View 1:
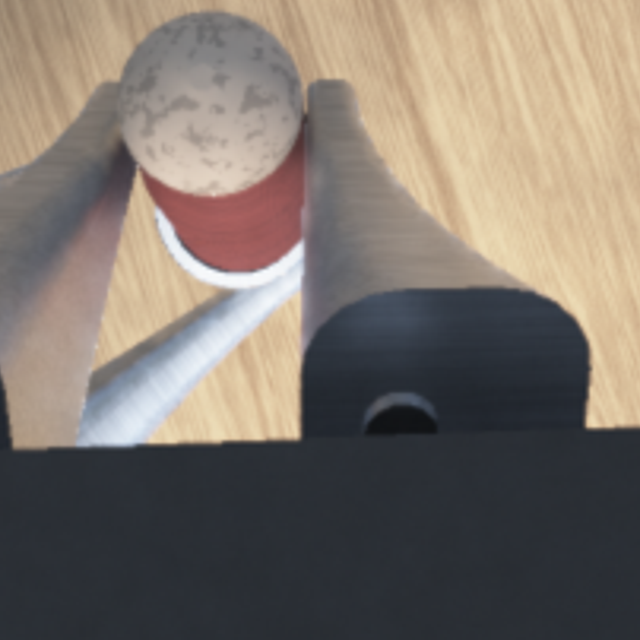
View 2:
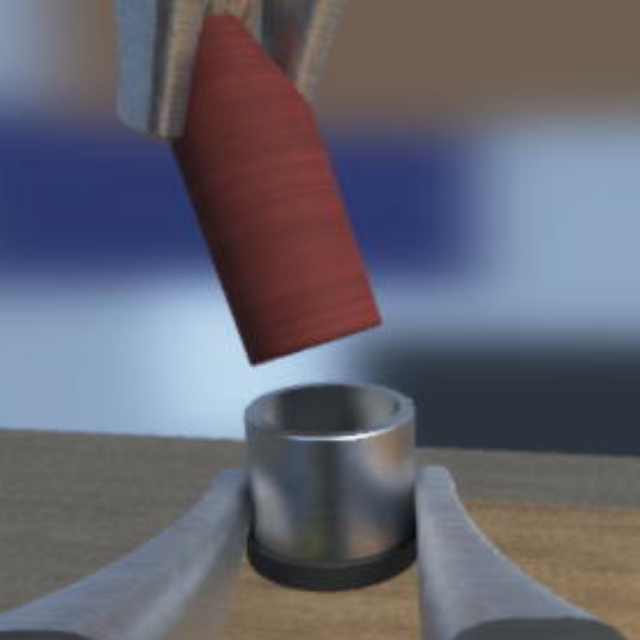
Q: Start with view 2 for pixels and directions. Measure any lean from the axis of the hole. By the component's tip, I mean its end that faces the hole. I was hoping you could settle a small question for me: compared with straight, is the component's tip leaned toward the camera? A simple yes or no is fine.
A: Yes

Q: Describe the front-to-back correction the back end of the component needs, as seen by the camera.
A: Leaning toward the camera

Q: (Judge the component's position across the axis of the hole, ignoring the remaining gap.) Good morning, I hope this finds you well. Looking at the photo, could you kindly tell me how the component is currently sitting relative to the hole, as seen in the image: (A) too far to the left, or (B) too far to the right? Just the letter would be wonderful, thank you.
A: A

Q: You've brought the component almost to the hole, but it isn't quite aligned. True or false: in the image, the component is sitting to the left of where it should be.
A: True

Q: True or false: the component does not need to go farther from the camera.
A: True

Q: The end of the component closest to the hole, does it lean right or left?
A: It leans right.

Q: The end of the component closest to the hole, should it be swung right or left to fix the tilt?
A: It should be swung left.
